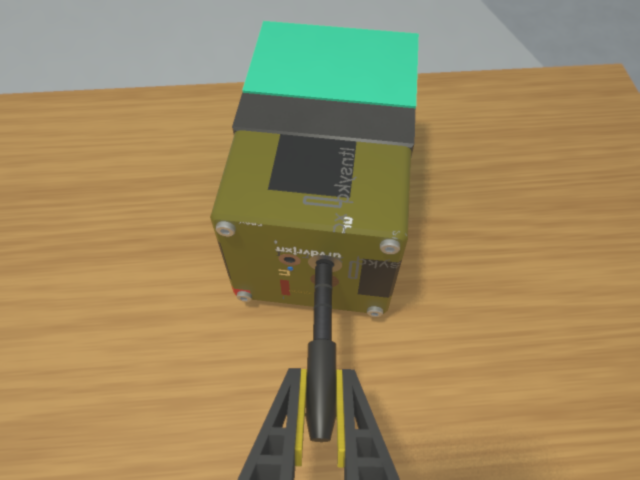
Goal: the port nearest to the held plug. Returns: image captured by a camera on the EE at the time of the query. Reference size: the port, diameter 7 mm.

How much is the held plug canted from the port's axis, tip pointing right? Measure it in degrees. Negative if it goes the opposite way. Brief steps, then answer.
Tip at [323, 265]
50 mm back along its center line: [320, 405]
If it were straight, that would be at [304, 404]
The difference has a component of 16.5 px right
At about 3.21 px/mm, that's 16.5 / 3.21 = 5.1 mm
Its tail end leans asin(5.1 / 50) = 6° that way, so its tip points left
=> -6
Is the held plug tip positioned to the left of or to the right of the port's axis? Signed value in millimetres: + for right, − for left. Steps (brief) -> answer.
Tip at [323, 265], port at [325, 263]
Gap along the axis ≈ 0.4 mm
Pushed straight in, it lands at [323, 264]
Its miss has a component of 1.0 px left
Scale that way ≈ 2.75 px/mm
Offset = 1.0 / 2.75 = 0.4 mm
=> -0.4
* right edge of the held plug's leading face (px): [329, 265]
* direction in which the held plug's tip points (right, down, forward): [0.02, -0.85, 0.53]
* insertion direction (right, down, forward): [0.12, -0.84, 0.53]
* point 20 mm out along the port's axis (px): [318, 314]
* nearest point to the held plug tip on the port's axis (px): [324, 264]
